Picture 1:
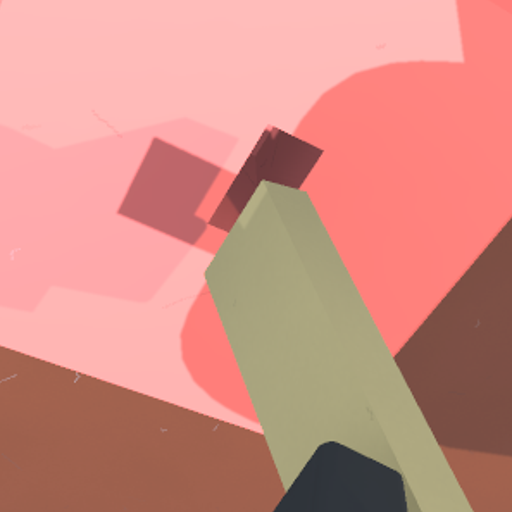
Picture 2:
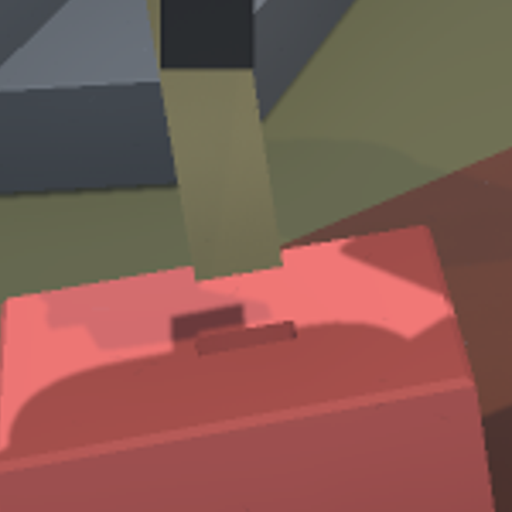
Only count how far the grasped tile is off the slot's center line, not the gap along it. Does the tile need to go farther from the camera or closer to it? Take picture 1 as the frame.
Farther from the camera, by 1.9 mm.
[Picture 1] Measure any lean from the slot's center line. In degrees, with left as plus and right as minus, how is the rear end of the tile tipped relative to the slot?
-15°
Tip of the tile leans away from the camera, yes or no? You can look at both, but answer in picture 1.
No
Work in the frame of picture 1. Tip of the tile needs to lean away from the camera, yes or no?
Yes
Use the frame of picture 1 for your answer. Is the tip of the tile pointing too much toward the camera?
Yes
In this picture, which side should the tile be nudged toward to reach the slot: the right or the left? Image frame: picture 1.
It should be nudged toward the right.
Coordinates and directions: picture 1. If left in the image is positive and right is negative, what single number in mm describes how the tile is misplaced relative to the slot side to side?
+1.8 mm
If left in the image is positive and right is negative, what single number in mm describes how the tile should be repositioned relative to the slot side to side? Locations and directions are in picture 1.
-1.8 mm
